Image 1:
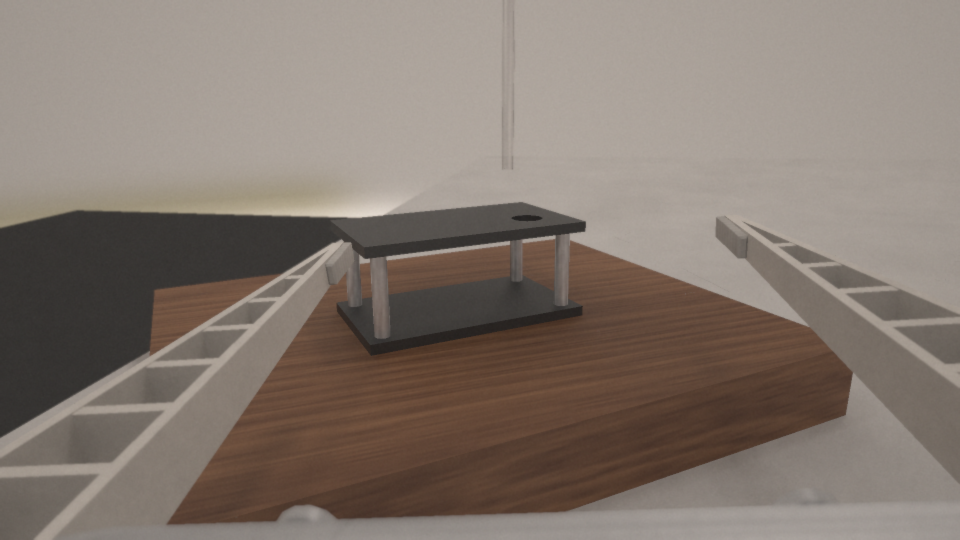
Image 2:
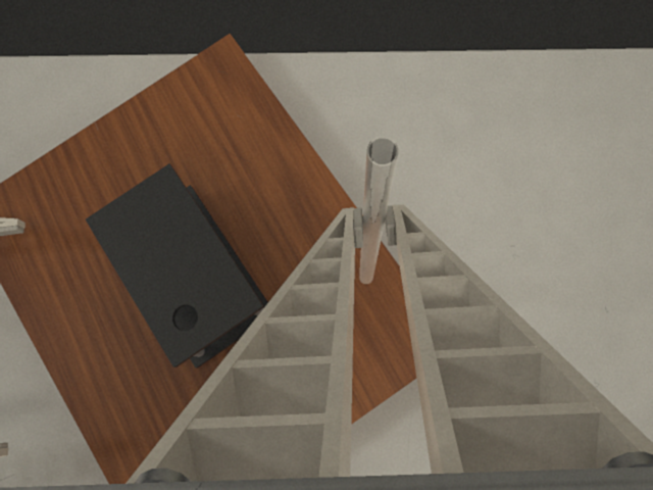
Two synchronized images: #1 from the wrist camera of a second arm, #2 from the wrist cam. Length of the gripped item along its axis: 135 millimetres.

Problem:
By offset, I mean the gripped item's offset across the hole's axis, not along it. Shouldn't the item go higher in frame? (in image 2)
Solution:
No
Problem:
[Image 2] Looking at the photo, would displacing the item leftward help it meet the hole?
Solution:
Yes
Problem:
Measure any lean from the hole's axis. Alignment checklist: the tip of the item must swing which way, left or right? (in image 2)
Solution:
right
